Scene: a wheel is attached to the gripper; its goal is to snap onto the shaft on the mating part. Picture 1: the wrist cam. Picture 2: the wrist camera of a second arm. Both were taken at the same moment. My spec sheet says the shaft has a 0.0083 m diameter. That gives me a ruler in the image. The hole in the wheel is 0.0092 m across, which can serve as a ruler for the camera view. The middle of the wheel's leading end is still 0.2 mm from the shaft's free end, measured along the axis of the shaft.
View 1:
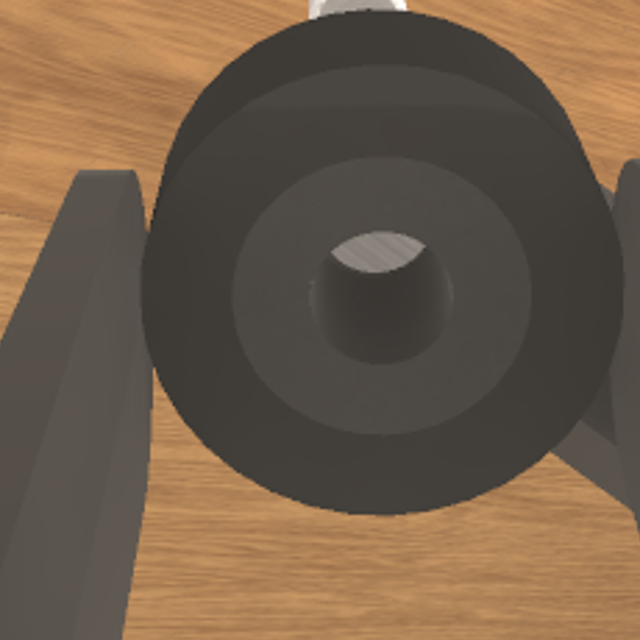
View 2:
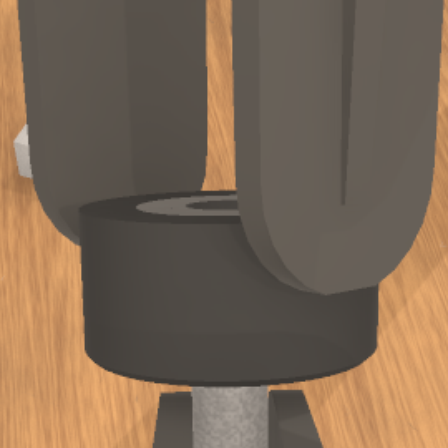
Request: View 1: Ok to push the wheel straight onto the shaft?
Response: Yes. It's lined up and straight, so push it straight on.
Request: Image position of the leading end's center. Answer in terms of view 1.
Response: [374, 217]
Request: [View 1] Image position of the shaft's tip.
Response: [375, 218]
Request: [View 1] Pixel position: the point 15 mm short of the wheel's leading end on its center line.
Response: [381, 295]
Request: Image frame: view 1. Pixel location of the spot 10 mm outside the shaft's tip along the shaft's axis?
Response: [380, 268]
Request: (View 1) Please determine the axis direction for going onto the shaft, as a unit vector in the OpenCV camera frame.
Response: [0.02, -0.31, 0.95]
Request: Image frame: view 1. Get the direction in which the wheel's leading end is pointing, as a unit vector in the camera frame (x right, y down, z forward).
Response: [0.02, -0.31, 0.95]
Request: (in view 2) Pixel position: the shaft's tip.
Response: [229, 352]
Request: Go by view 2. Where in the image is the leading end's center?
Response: [230, 351]
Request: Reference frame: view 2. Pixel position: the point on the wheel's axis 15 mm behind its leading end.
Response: [228, 211]
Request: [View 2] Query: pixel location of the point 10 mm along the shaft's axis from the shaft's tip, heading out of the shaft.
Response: [228, 260]
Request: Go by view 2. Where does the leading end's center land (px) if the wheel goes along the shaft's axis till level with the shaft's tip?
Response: [230, 352]
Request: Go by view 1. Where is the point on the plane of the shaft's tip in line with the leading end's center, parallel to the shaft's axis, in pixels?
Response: [374, 216]
